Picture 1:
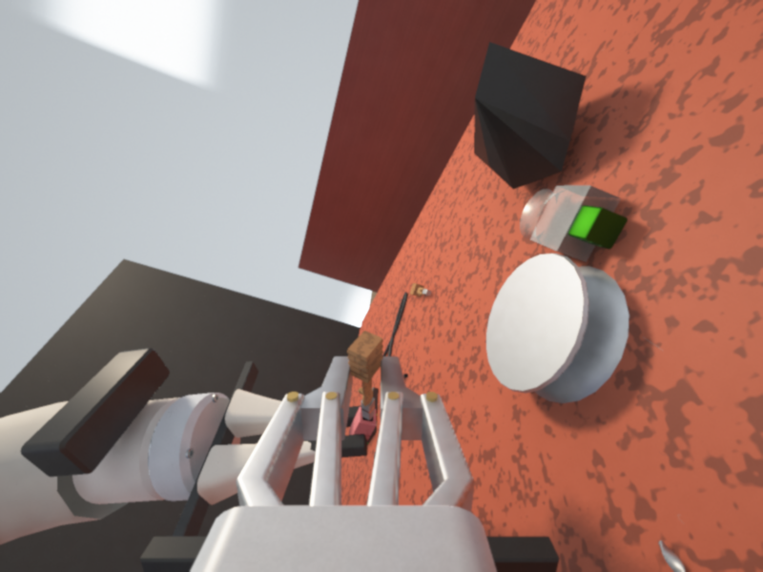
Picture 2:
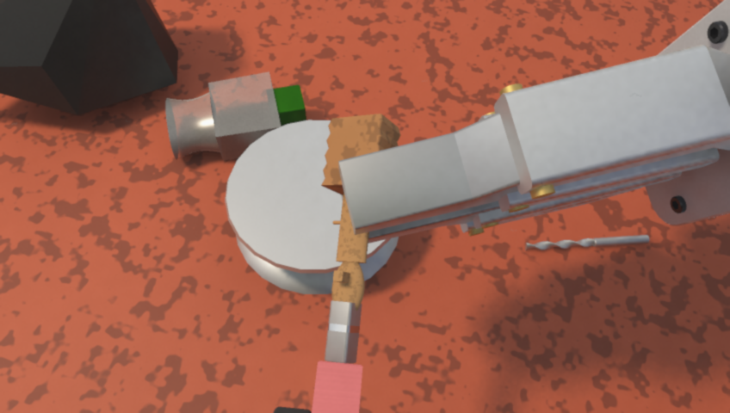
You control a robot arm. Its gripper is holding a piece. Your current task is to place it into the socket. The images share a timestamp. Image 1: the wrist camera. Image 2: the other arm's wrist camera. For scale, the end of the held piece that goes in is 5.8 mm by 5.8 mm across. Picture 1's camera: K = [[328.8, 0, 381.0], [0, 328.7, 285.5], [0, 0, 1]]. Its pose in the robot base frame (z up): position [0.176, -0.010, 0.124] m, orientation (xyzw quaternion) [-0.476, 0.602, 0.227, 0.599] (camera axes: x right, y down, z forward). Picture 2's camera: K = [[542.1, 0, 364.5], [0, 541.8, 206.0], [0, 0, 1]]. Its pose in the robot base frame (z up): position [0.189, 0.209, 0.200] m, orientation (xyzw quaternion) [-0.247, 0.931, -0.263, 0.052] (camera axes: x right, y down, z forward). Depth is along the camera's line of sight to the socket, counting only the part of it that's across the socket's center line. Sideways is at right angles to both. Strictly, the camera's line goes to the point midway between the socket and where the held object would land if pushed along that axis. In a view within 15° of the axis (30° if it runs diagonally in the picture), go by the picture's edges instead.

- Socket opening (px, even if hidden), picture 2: (340, 367)
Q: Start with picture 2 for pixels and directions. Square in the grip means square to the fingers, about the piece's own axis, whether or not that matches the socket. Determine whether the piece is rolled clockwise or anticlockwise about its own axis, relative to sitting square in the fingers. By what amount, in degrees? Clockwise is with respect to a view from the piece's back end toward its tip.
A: 30° clockwise
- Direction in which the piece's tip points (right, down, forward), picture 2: [-0.10, 0.98, -0.19]
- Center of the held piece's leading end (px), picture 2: (340, 361)
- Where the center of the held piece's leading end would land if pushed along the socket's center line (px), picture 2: (339, 367)
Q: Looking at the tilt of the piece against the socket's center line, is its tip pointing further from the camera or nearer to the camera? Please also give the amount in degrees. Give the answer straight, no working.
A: 17° further
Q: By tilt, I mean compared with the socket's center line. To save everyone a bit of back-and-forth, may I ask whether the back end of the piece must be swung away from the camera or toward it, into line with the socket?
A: Away
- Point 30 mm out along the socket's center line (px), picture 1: (383, 383)
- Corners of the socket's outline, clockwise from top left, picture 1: (362, 409), (373, 411), (373, 421), (362, 420)
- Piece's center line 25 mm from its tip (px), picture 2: (351, 252)
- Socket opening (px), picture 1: (367, 415)
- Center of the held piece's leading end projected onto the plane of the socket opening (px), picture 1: (367, 415)
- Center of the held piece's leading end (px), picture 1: (368, 414)
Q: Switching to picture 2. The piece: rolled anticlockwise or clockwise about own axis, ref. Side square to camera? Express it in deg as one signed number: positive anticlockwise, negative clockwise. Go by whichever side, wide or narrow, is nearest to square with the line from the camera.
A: -30
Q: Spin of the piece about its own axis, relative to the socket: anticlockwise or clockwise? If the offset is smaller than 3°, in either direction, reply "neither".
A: Clockwise
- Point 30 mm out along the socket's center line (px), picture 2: (352, 246)
